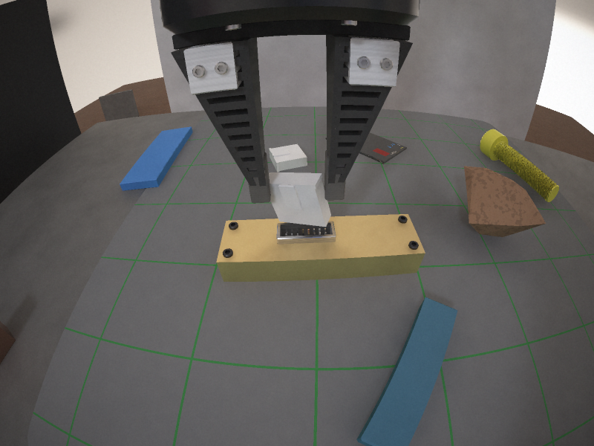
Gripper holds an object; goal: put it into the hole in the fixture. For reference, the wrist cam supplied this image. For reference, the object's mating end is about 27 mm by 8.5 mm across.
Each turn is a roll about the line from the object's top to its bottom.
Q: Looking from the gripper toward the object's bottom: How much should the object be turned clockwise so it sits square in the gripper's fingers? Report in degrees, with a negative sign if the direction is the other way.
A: -25
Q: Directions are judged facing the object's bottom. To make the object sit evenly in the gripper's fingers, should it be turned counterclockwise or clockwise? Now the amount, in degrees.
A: Clockwise, 25 degrees
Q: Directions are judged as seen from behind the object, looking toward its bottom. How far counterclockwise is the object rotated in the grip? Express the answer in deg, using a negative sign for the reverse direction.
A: -25
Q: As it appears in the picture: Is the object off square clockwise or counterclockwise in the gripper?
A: Clockwise
